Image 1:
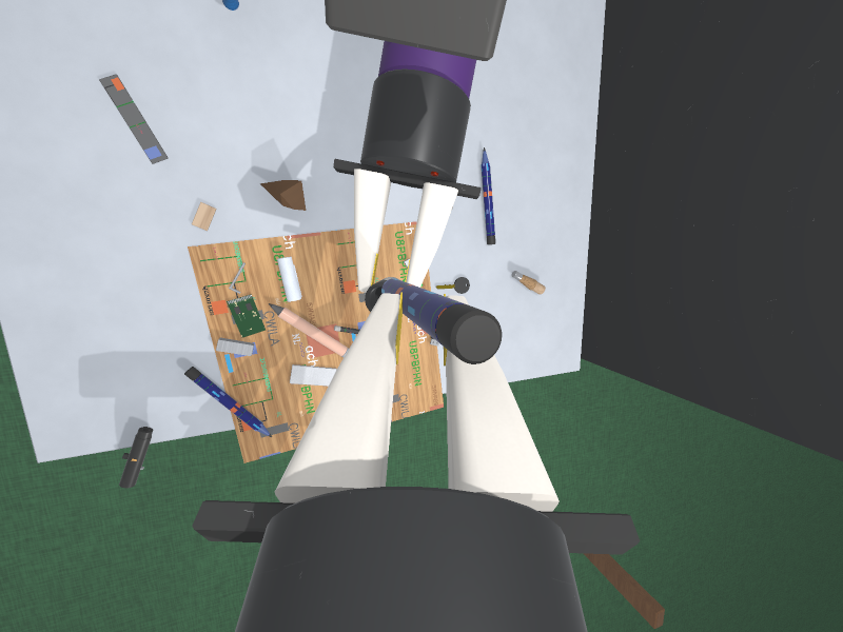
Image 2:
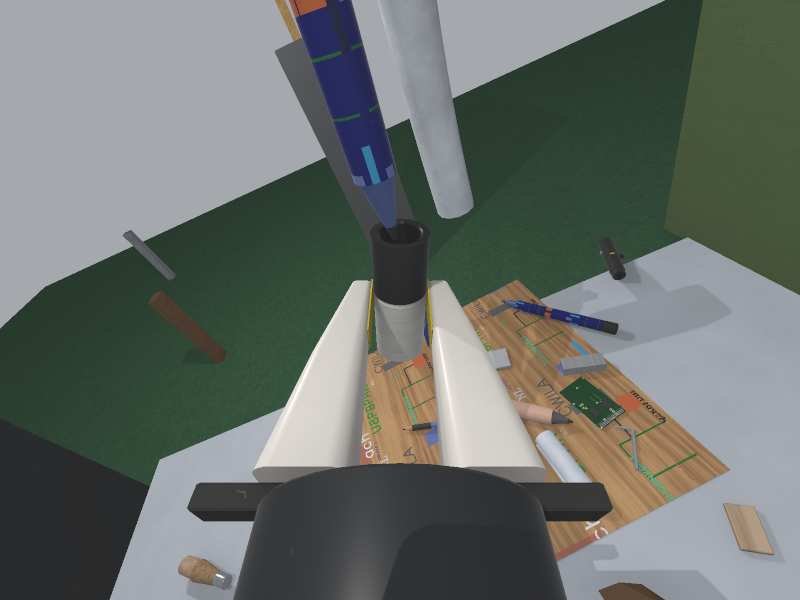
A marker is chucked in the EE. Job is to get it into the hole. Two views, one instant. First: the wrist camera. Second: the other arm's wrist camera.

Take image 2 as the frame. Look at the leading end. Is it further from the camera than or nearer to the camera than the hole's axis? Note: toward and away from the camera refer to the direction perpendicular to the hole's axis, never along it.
nearer
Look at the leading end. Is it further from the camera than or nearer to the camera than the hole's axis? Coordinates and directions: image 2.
nearer
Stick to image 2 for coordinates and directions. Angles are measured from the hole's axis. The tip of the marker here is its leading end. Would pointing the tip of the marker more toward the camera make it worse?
No
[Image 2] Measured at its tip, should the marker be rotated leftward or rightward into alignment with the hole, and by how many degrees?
Leftward, 15°
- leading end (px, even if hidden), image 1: [387, 287]
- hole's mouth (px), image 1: [382, 299]
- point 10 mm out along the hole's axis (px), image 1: [380, 301]
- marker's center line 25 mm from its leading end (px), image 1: [394, 291]
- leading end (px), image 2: [394, 239]
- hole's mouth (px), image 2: [399, 232]
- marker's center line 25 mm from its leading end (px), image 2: [372, 167]
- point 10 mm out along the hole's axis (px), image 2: [399, 206]
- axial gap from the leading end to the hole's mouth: 0.20 cm
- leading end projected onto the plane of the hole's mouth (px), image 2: [395, 244]
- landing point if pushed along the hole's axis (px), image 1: [387, 286]
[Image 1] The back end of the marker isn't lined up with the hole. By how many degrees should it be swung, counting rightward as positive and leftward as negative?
-15°
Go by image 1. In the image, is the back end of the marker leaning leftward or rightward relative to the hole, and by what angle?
Rightward, 15°
